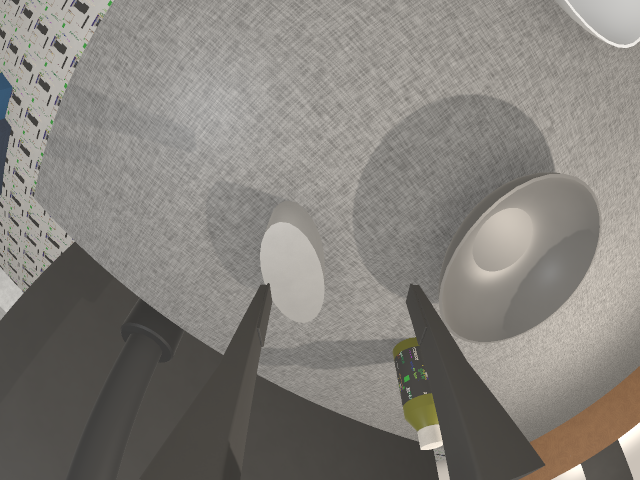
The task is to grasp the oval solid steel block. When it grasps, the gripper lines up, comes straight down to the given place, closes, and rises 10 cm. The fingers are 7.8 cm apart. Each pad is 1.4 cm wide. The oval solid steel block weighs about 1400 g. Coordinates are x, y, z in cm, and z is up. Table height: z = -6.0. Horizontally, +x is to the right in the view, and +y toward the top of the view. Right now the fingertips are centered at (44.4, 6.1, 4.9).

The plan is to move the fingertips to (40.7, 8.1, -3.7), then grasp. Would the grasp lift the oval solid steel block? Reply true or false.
false

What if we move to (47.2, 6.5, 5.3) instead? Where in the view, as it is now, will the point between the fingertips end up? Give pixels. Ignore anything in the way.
(392, 293)

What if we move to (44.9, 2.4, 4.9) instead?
(345, 336)

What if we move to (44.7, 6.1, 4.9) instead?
(345, 293)

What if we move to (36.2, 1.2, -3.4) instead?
(244, 270)

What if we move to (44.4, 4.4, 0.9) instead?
(336, 274)

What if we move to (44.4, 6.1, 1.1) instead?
(337, 255)

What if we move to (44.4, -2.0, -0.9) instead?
(333, 317)

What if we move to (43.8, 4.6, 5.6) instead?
(328, 321)
